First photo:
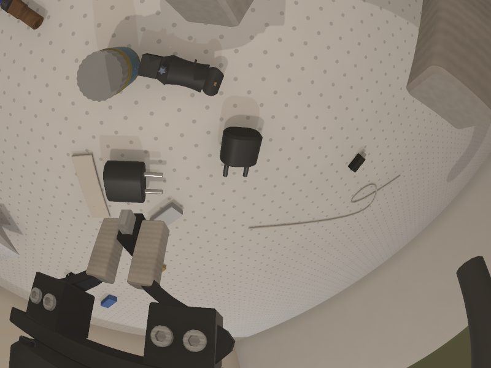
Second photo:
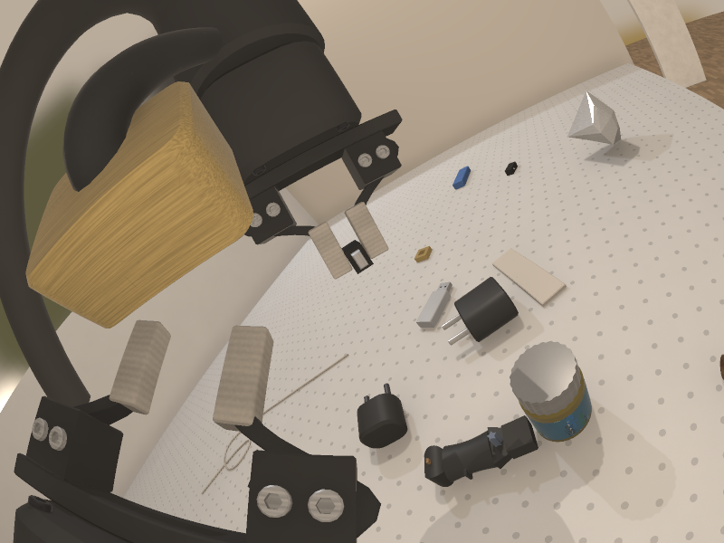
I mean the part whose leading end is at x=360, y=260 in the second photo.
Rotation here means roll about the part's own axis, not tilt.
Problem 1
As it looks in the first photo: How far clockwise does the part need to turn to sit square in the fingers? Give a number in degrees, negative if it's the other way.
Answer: 5
